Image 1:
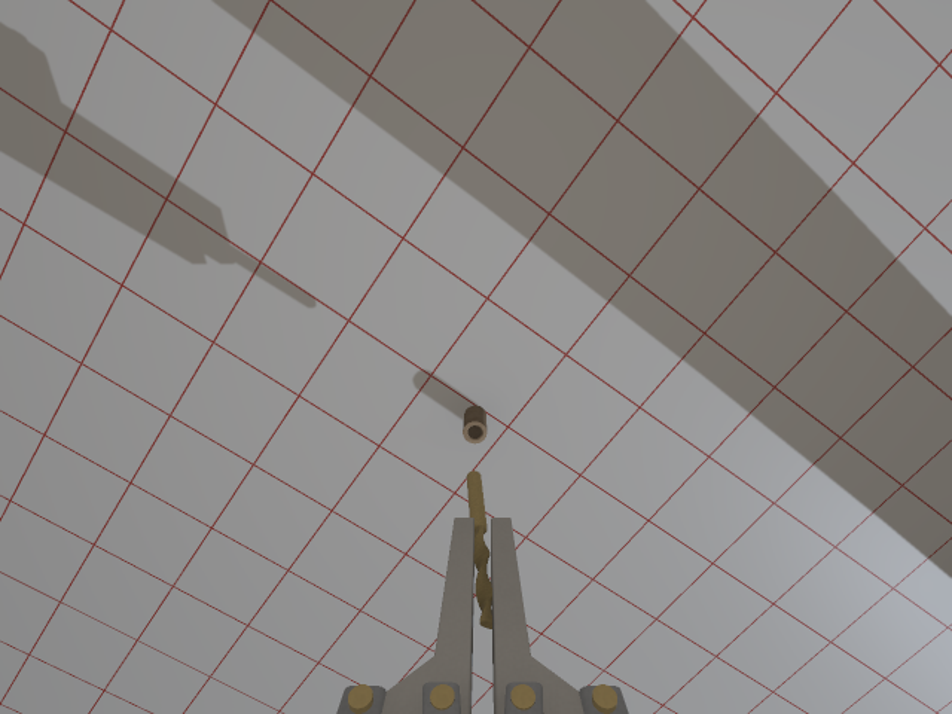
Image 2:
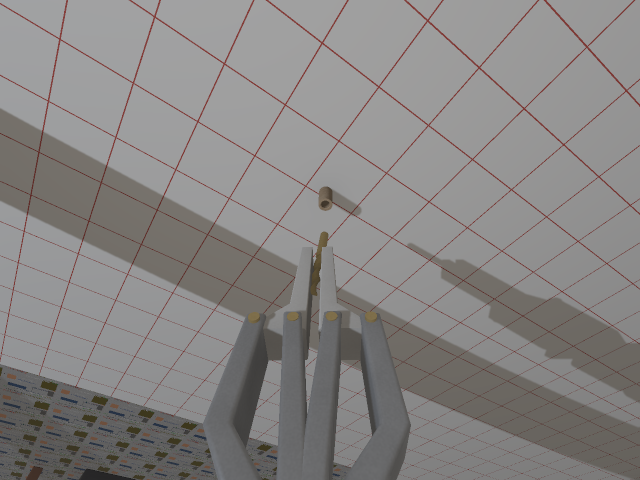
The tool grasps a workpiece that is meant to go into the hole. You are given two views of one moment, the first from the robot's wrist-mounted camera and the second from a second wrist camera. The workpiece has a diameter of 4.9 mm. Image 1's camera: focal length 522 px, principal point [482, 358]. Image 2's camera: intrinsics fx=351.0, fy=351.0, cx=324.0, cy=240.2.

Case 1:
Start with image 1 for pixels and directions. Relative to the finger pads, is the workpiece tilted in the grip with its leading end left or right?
Left

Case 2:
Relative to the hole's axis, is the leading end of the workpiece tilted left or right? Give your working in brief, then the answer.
Leading end at [473, 475]
50 mm back along its center line: [486, 602]
If it were straight, that would be at [470, 580]
The difference has a component of 16.1 px right
At about 4.02 px/mm, that's 16.1 / 4.02 = 4.0 mm
Its tail end leans asin(4.0 / 50) = 5° that way, so its leading end points left
So: Left

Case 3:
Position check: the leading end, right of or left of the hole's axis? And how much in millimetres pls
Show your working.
Leading end at [473, 475], hole at [474, 432]
Gap along the axis ≈ 33.6 mm
Pushed straight in, it lands at [475, 432]
Its miss has a component of 0.2 px right
Scale that way ≈ 2.51 px/mm
Offset = 0.2 / 2.51 = 0.1 mm
So: Right, 0.1 mm

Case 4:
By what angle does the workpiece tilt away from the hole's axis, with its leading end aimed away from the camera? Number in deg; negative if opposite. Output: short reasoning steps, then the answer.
Leading end at [473, 475]
50 mm back along its center line: [486, 602]
If it were straight, that would be at [470, 580]
The difference has a component of 23.7 px away from the camera
At about 3.3 px/mm, that's 23.7 / 3.3 = 7.2 mm
Its tail end leans asin(7.2 / 50) = 8° that way, so its leading end points toward the camera
So: -8
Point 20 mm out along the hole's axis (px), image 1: [474, 456]
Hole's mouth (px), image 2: [325, 204]
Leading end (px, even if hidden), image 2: [324, 234]
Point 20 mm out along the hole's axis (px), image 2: [325, 221]
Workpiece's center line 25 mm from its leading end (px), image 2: [320, 256]
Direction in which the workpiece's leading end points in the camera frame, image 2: [0.10, -0.49, 0.87]
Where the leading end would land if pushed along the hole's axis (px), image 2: [325, 204]

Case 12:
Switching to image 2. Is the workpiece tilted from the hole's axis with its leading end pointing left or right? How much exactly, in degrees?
Right, 5 degrees

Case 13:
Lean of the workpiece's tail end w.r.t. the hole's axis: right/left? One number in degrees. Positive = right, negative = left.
-5
